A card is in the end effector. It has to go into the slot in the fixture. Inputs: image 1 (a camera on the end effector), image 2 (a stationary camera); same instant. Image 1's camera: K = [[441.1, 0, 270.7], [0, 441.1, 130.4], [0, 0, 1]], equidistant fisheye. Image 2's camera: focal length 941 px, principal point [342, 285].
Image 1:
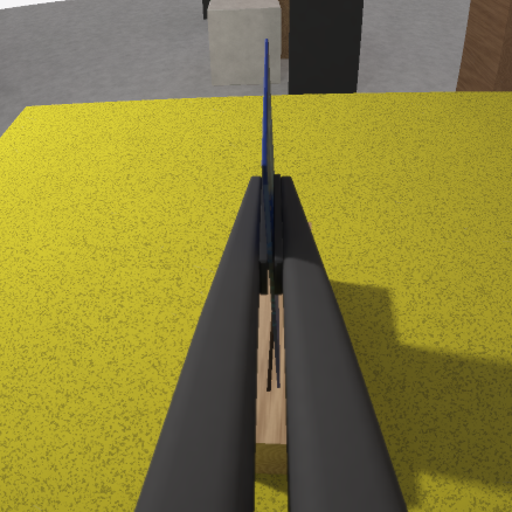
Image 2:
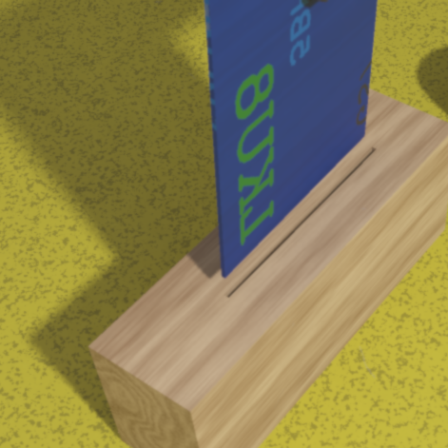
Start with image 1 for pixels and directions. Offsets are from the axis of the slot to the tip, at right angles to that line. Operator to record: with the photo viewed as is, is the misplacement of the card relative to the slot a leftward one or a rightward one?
Rightward
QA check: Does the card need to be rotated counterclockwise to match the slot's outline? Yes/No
No
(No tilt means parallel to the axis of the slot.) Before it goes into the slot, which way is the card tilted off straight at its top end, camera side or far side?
Camera side
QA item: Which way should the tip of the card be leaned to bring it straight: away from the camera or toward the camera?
The tip should be leaned 3° toward the camera.
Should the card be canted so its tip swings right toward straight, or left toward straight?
Left
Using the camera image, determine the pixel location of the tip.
[277, 316]
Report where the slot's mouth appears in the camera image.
[272, 321]
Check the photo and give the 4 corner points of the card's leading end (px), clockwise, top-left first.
[275, 259], [278, 259], [280, 384], [277, 384]
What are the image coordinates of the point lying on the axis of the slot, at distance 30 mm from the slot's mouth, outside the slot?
[272, 264]
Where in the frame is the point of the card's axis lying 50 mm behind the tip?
[272, 210]
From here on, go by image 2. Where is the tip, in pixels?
[298, 201]
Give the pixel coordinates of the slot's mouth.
[305, 217]
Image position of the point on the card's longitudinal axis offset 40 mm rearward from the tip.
[302, 44]
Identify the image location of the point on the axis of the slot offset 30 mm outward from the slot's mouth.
[300, 109]
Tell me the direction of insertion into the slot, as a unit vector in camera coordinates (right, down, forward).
[0.00, 0.64, 0.77]
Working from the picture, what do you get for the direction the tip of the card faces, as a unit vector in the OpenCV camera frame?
[-0.05, 0.66, 0.75]
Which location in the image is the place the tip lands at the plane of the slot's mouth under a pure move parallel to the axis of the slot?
[299, 213]
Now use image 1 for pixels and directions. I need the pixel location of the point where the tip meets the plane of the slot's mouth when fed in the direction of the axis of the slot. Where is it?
[277, 322]
